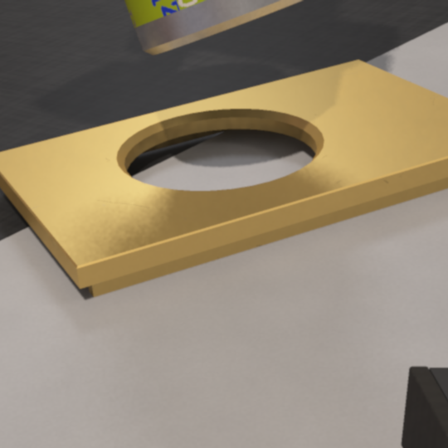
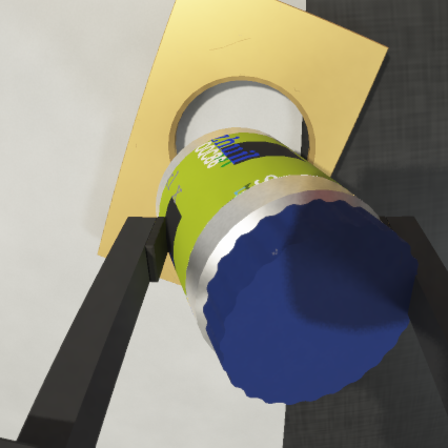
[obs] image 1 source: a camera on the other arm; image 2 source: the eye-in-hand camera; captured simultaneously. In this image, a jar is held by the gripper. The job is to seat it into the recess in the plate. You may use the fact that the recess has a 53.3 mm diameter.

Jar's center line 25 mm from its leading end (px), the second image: (256, 234)
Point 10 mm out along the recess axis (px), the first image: (216, 112)
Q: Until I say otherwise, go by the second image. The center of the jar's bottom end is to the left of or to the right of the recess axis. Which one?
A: Left
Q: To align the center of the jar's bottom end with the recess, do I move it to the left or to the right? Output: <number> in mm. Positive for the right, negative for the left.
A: 1.6
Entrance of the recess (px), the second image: (241, 149)
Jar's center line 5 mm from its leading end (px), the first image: (226, 6)
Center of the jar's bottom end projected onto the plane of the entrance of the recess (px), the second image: (235, 165)
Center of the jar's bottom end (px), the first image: (232, 25)
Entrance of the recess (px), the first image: (219, 146)
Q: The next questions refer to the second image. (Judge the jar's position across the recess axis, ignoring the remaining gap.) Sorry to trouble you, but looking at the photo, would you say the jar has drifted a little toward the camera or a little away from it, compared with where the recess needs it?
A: away
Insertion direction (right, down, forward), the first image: [0.12, 0.88, 0.46]
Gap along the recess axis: 32.9 mm
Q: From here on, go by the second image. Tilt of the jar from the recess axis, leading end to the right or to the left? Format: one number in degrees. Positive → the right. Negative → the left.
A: -21
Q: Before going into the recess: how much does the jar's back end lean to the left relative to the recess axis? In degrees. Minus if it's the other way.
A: -21
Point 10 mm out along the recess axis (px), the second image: (240, 157)
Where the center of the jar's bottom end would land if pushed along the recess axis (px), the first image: (241, 140)
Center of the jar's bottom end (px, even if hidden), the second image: (229, 199)
